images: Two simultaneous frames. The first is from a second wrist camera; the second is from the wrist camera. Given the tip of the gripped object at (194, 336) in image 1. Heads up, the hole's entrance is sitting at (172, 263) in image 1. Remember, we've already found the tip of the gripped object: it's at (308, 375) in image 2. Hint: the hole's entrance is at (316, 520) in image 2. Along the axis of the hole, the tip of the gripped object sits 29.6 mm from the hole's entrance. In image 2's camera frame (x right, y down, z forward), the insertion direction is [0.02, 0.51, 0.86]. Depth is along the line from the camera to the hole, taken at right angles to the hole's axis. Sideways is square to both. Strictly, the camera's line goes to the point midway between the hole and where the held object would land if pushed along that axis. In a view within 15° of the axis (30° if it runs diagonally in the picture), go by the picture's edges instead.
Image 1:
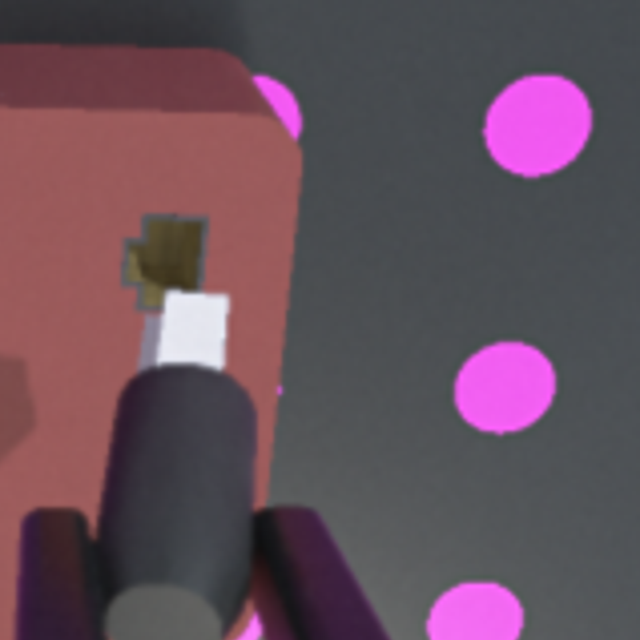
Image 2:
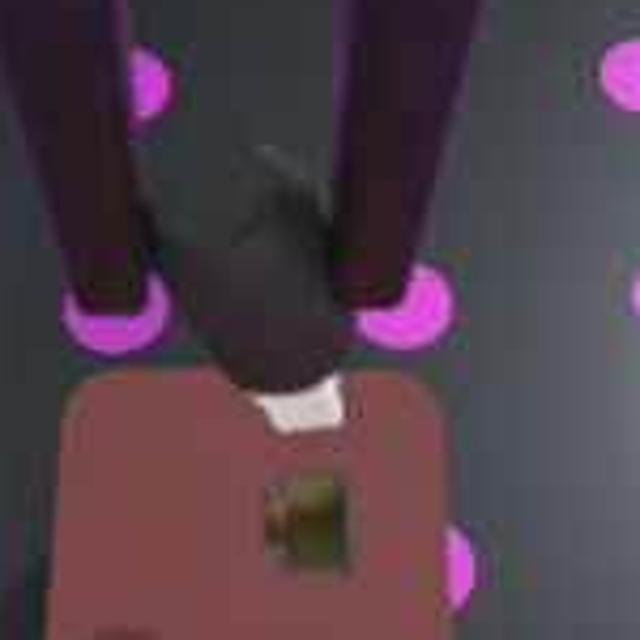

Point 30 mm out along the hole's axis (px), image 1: (207, 361)
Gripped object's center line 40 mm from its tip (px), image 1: (168, 581)
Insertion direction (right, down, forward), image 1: [0.01, -0.33, 0.94]
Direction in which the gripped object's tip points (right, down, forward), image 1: [0.20, -0.49, 0.85]
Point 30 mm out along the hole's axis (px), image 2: (323, 398)
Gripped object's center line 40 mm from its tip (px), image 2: (229, 222)
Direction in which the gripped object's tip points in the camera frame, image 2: [0.21, 0.33, 0.92]
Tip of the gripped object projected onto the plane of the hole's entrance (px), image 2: (302, 498)
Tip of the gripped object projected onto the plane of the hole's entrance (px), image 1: (161, 242)
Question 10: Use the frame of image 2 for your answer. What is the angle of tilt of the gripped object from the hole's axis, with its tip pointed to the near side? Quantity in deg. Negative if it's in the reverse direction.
-12
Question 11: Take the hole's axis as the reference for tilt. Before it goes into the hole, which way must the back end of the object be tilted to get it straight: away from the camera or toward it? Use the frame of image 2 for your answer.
The back end must be tilted 12° away from the camera.
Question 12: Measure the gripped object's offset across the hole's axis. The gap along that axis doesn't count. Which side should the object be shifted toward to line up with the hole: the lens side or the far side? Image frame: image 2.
the lens side
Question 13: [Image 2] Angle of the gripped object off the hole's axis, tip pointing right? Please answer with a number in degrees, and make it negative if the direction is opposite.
10
